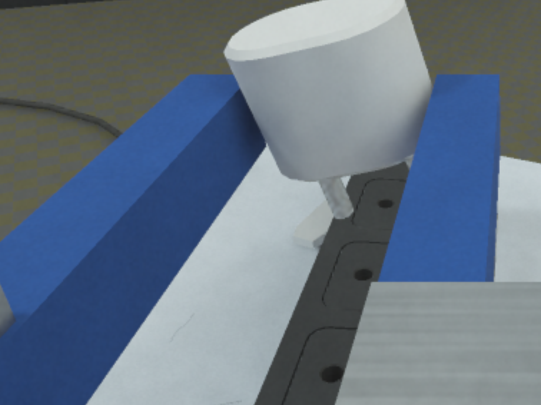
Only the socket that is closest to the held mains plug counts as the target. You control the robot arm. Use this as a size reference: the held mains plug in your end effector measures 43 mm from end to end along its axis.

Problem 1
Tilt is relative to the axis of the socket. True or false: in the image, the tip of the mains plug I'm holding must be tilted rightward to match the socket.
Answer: False
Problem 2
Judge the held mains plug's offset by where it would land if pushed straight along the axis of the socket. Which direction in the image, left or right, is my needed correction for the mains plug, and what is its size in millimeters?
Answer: Left, 4.0 mm
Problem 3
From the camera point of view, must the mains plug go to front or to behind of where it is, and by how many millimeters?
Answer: To front, 2.8 mm
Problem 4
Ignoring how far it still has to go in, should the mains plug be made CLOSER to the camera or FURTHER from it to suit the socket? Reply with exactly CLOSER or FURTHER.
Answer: CLOSER
